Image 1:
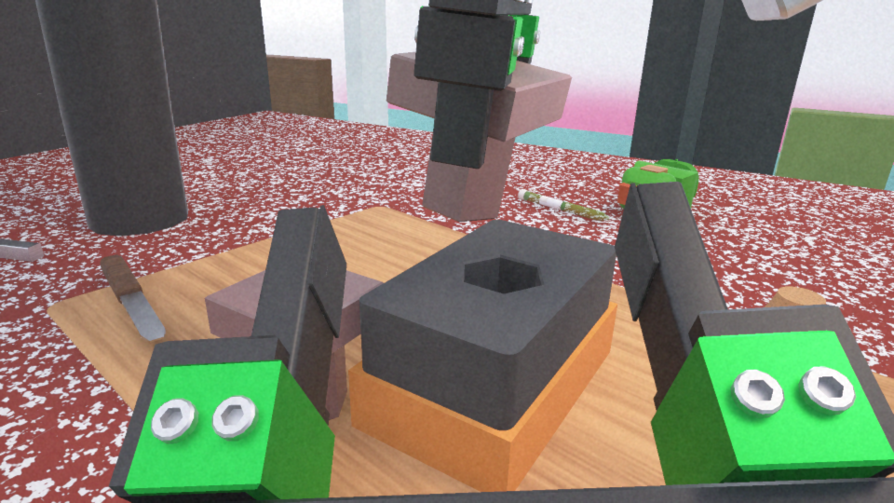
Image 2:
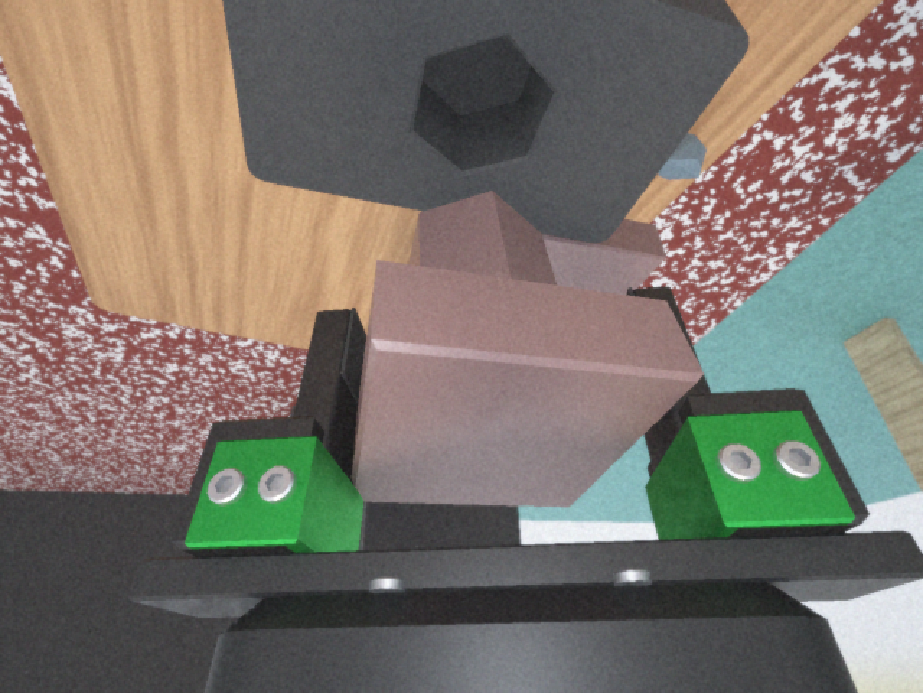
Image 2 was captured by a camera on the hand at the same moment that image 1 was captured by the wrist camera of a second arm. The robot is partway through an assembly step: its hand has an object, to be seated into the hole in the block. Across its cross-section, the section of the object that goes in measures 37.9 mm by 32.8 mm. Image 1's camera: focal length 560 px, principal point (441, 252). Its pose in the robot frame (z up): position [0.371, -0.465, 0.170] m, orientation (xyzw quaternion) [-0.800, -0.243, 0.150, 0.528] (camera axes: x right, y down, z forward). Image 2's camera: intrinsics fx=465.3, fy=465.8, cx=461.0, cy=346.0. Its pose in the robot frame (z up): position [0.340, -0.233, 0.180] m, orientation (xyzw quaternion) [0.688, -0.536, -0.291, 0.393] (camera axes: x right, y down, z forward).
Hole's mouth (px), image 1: (501, 272)
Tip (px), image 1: (459, 205)
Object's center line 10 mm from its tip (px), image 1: (463, 184)
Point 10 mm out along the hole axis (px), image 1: (503, 252)
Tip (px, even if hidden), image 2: (472, 249)
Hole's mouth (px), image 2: (481, 114)
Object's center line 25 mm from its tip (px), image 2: (481, 315)
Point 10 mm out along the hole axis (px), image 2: (482, 137)
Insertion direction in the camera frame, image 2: [-0.02, -0.85, 0.52]
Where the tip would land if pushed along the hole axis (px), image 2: (469, 180)
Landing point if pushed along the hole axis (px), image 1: (458, 263)
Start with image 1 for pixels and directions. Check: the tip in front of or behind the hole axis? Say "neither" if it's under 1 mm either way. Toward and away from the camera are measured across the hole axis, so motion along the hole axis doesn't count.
Behind
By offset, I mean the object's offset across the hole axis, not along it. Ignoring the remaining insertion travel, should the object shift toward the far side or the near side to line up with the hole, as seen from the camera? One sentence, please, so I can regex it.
It should shift toward the near side.
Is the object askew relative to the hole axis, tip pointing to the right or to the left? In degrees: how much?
Left, 8°
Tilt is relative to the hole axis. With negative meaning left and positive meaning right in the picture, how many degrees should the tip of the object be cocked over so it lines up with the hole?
8°
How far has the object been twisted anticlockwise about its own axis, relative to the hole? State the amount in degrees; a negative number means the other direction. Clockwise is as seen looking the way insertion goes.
1
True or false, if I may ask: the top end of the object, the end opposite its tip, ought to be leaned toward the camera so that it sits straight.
False
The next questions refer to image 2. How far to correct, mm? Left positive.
-4.5 mm
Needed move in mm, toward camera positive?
21.0 mm
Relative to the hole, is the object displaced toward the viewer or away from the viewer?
Away from the viewer
